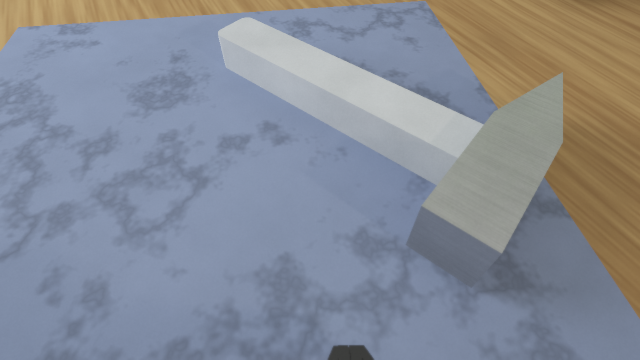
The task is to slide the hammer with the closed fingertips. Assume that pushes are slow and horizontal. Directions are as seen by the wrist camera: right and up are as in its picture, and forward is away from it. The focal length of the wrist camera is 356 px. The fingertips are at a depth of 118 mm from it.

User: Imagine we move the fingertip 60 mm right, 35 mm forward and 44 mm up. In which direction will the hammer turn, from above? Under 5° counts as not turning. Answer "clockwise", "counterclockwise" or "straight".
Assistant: counterclockwise

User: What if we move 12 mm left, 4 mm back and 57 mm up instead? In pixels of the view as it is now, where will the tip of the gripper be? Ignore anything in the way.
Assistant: (311, 184)

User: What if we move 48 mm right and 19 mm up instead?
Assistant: (494, 300)
